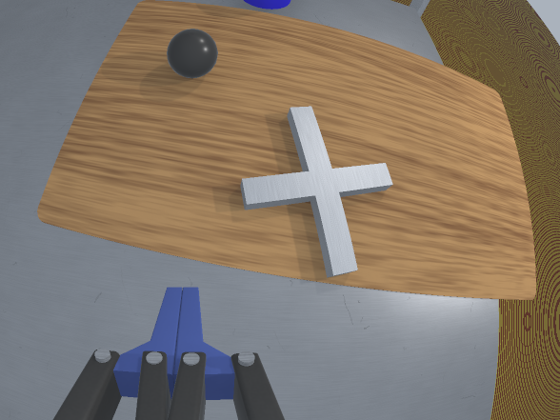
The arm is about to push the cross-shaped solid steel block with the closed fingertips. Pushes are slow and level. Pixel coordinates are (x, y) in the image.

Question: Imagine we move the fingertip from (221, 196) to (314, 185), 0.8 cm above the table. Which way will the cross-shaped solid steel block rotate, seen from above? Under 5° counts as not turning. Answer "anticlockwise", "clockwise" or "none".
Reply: none
